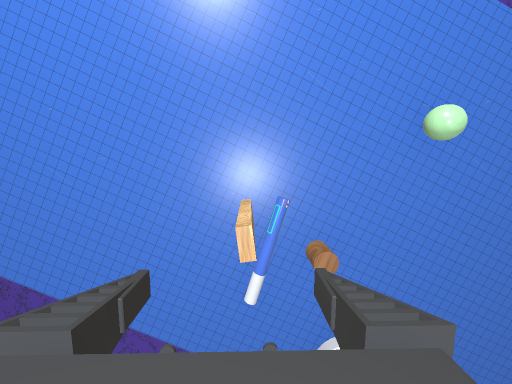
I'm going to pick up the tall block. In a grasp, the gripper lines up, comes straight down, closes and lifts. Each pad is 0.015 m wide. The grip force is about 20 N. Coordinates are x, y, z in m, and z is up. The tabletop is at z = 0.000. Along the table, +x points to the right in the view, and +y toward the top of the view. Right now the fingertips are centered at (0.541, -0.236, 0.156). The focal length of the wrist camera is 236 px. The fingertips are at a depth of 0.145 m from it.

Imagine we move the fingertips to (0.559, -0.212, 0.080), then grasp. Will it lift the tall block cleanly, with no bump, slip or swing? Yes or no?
Yes

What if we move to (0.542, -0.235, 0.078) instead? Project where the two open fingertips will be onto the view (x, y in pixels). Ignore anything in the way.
(186, 239) and (293, 238)

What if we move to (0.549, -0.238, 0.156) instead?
(164, 285) and (327, 283)

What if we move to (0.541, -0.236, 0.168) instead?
(141, 294) and (319, 292)

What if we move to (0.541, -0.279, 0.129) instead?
(168, 319) and (302, 317)

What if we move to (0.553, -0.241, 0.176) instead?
(158, 311) and (346, 308)

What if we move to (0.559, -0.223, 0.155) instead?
(181, 261) and (344, 260)

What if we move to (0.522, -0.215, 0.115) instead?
(145, 229) and (276, 229)

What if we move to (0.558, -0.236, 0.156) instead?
(179, 282) and (342, 281)
